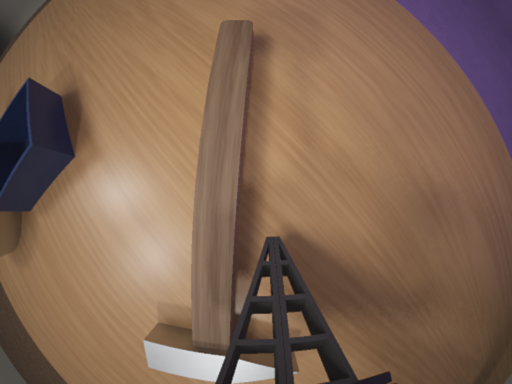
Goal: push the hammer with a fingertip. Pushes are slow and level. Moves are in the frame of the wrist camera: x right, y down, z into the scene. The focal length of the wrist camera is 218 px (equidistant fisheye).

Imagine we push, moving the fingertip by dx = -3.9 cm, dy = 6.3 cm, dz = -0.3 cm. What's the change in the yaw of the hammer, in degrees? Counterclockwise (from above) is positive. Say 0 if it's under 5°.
10

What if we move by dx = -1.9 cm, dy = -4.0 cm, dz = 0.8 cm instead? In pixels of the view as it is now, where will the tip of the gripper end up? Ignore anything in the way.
(243, 177)
